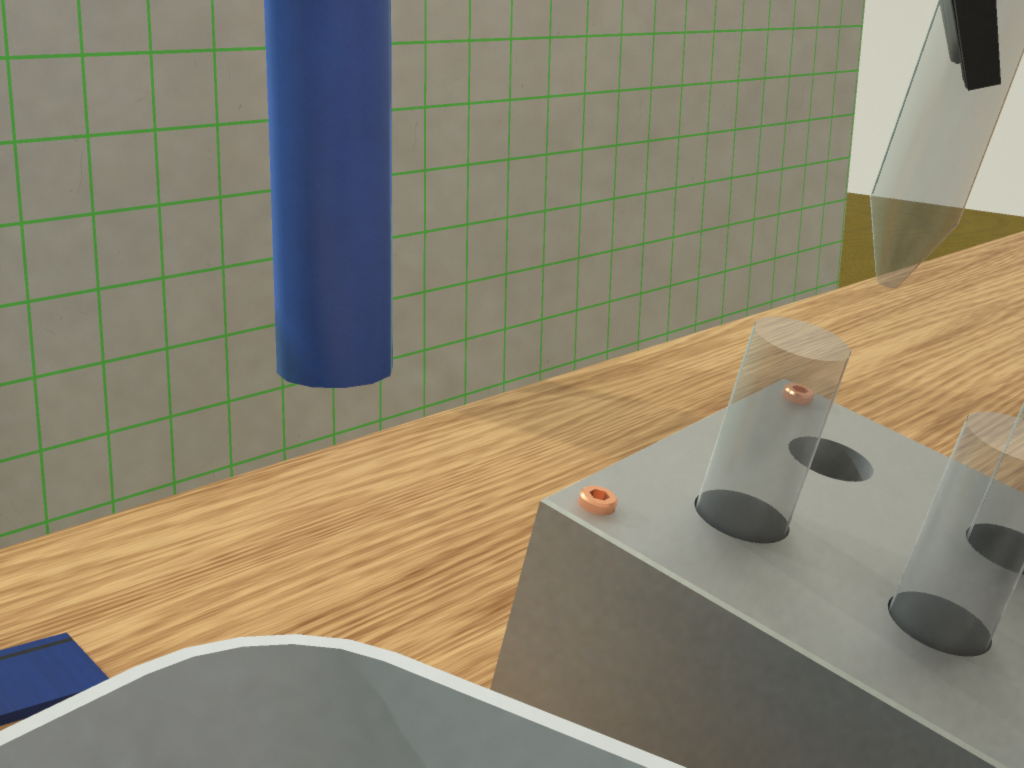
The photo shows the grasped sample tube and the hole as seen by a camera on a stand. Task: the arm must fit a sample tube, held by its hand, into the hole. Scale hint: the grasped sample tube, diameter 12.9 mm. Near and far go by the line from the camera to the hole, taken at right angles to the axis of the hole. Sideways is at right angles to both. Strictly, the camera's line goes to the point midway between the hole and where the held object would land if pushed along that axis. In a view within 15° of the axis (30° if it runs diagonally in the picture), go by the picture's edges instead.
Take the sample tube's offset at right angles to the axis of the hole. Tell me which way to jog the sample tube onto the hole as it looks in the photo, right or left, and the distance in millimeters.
Right, 1.0 millimeters
